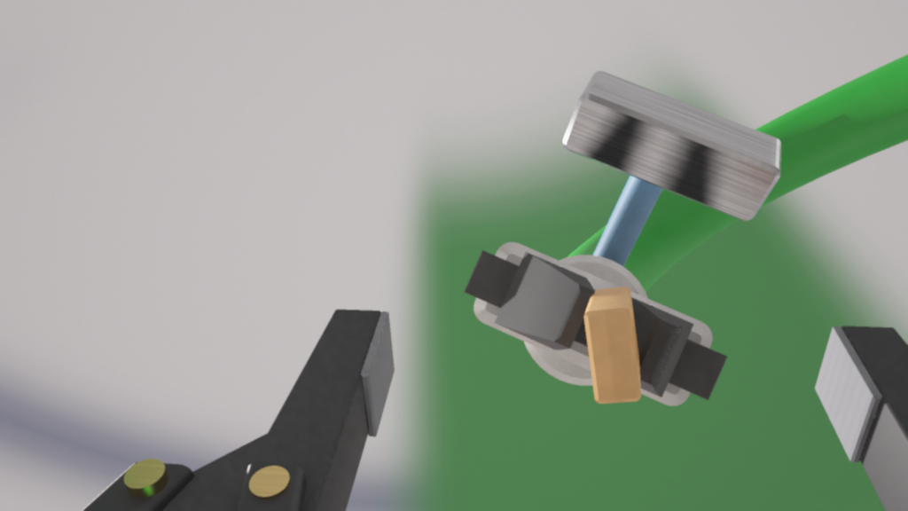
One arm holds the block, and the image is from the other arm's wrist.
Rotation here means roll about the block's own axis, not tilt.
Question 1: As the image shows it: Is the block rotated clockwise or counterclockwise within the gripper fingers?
counterclockwise
